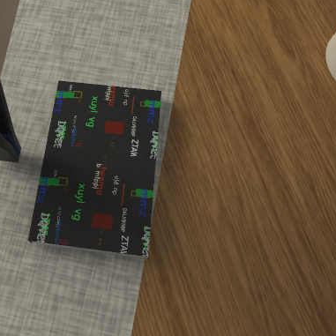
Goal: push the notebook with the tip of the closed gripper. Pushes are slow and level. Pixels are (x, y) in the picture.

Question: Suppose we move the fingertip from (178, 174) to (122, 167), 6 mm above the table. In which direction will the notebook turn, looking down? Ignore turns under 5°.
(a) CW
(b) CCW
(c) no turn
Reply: c
